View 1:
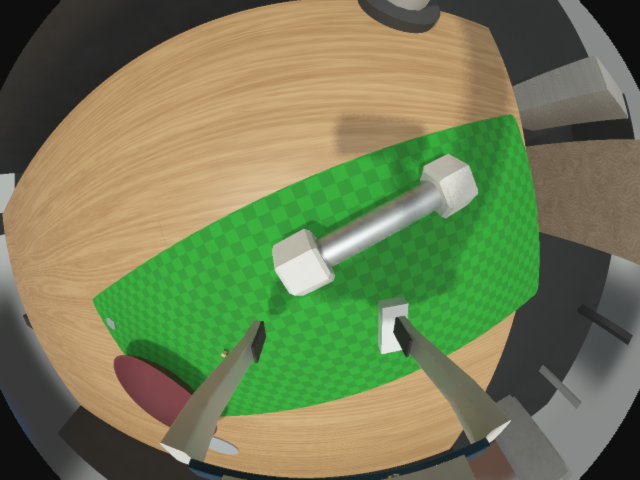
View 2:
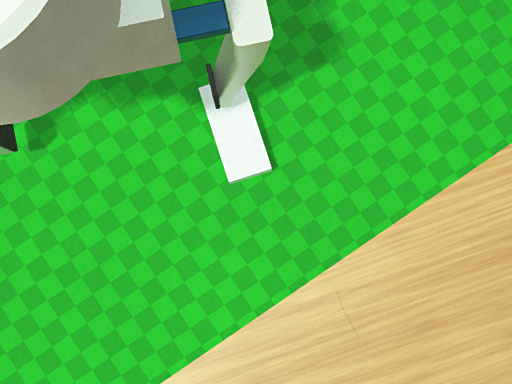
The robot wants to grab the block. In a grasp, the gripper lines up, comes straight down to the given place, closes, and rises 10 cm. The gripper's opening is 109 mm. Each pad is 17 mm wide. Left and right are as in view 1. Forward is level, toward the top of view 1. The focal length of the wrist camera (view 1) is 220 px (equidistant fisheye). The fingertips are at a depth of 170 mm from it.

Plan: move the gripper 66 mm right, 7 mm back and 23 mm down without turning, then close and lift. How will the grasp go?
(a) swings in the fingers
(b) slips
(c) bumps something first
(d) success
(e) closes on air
d

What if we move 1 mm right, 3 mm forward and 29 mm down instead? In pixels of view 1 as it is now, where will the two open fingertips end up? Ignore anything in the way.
[271, 308] and [385, 305]

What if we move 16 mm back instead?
[267, 343] and [391, 339]

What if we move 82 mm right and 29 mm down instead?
[357, 311] and [453, 300]

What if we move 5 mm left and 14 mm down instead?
[262, 319] and [384, 316]
